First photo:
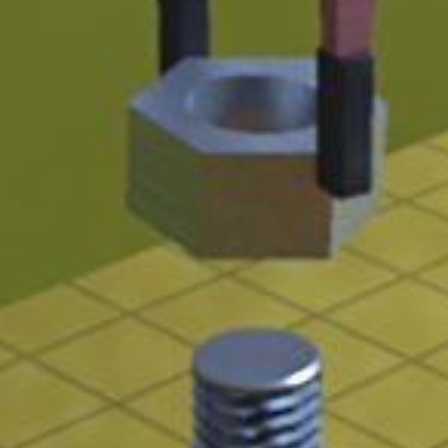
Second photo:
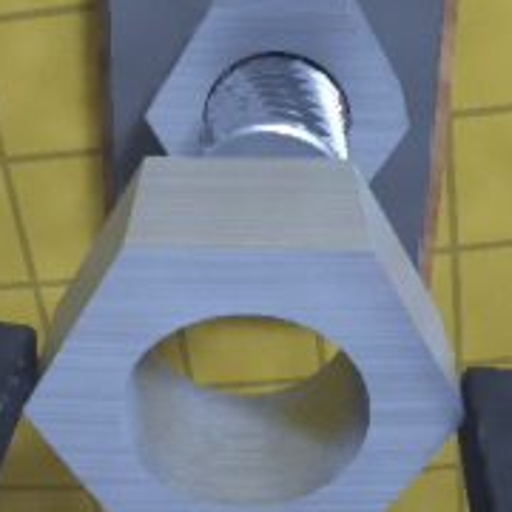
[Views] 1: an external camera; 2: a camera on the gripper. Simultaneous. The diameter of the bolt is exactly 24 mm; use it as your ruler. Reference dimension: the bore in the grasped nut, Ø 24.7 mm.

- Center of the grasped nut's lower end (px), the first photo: [253, 209]
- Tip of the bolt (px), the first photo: [256, 354]
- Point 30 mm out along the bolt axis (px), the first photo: [256, 202]
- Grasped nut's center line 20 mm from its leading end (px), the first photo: [258, 105]
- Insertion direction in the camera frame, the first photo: [0.00, 0.88, 0.47]
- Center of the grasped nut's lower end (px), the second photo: [247, 309]
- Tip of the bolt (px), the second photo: [269, 202]
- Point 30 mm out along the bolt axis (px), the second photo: [257, 321]
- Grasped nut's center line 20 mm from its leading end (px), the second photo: [245, 416]
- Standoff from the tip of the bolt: 28.1 mm
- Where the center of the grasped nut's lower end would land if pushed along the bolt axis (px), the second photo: [260, 199]
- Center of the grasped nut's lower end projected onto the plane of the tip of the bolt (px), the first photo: [254, 351]
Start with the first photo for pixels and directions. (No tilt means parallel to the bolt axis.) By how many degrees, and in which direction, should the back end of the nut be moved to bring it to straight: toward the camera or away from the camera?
2°, away from the camera
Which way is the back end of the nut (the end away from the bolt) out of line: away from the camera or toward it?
Toward it
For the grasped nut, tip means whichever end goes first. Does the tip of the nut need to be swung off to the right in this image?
Yes.
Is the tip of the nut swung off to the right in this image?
No.
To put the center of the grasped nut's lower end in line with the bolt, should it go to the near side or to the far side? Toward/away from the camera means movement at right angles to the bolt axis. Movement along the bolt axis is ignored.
Near side
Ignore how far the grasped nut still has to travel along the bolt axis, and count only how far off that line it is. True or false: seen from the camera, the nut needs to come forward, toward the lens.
True
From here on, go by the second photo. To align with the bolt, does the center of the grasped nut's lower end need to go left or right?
Right
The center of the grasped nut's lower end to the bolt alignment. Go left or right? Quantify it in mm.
Right, 1.3 mm
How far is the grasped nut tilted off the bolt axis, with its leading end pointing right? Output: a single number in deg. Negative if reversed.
-3
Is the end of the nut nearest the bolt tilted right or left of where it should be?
left
